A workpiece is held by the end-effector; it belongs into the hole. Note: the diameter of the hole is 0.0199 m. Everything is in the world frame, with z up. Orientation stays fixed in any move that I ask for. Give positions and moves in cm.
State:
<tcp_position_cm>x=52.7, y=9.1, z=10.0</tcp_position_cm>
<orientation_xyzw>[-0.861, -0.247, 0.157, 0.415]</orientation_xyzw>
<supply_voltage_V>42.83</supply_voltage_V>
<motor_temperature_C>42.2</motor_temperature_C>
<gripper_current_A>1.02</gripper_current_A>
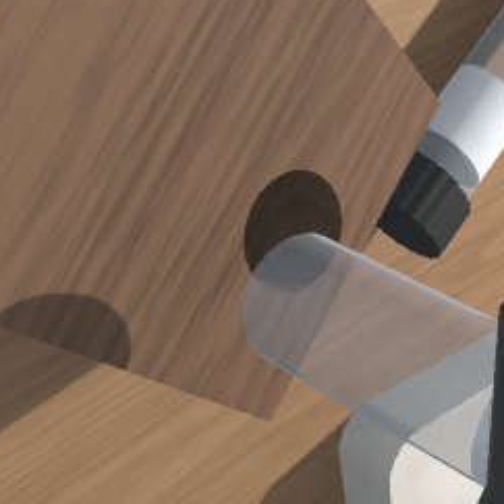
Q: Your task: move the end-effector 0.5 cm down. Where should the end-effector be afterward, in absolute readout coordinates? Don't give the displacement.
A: x=52.7, y=9.1, z=9.5
